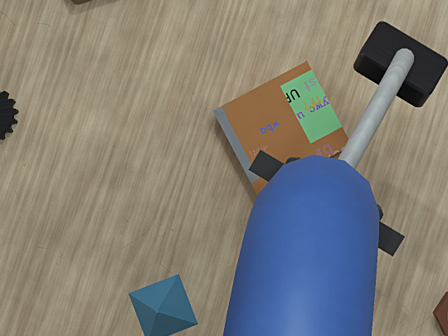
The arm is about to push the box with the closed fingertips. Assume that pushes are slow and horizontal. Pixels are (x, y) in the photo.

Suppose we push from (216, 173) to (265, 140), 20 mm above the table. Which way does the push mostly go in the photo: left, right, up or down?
right

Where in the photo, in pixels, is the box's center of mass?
(282, 129)

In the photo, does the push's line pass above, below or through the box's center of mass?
Through it

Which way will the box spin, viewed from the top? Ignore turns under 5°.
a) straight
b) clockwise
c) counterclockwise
a
